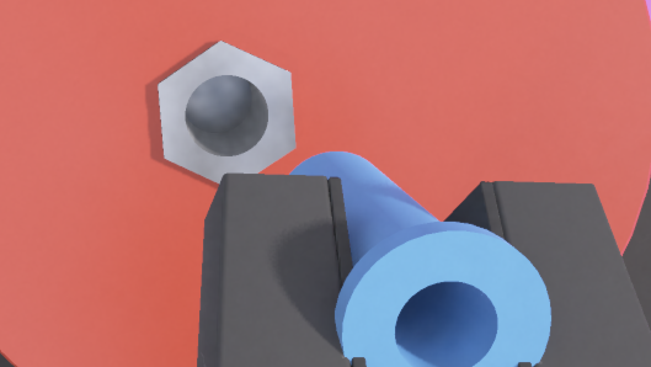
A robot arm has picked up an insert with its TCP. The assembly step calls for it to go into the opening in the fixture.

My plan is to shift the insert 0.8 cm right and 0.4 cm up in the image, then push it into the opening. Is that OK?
Not yet. That move goes the wrong way. Tilt the insert's tail end 7° left and 7° up in the image, pivoting on its tip. Shift the insert 0.8 cm left and 0.4 cm up in the image. Then guide it straight in.

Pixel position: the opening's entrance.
(226, 116)

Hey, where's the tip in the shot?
(332, 204)

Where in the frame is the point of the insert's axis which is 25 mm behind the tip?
(427, 308)

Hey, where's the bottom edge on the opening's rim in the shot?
(225, 156)

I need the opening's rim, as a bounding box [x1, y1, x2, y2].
[185, 75, 268, 156]

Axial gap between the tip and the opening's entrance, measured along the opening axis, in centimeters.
Hard to tell from nearly end-on: roughly 3.9 to 5.4 cm. A side view would help.

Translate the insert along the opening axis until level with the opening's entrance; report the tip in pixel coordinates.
(278, 141)

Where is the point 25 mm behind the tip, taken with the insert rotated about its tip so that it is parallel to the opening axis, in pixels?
(389, 271)
